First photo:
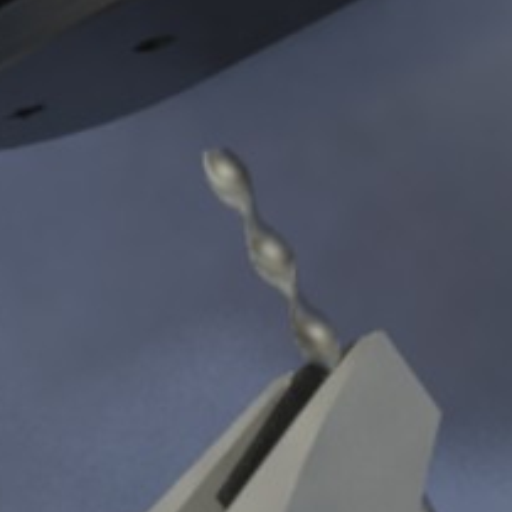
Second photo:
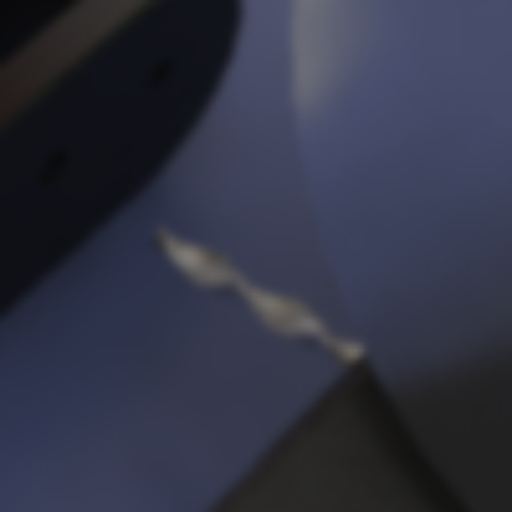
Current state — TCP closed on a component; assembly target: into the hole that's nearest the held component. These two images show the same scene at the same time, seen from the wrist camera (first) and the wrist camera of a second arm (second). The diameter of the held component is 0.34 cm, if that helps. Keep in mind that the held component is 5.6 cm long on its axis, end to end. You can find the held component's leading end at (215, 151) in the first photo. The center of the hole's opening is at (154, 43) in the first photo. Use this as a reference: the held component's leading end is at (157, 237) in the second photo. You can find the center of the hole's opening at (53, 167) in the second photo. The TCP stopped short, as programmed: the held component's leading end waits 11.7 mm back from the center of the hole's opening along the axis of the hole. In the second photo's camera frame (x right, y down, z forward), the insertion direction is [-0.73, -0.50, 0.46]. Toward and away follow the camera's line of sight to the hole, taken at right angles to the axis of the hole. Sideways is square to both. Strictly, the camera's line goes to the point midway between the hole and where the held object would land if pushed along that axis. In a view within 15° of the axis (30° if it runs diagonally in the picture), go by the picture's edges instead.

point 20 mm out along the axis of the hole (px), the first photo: (237, 236)
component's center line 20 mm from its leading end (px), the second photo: (344, 351)
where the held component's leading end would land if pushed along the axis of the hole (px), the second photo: (60, 165)
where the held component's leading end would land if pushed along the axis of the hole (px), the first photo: (167, 39)
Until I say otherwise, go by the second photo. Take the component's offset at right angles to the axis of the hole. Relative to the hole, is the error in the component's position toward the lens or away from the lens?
Away from the lens
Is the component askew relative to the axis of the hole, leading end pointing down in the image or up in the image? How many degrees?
down, 5°
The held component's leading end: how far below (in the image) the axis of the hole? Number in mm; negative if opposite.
-1
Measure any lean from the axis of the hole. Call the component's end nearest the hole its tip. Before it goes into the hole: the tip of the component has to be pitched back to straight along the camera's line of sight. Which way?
Away from the lens
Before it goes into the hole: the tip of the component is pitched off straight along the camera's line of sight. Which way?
Toward the lens
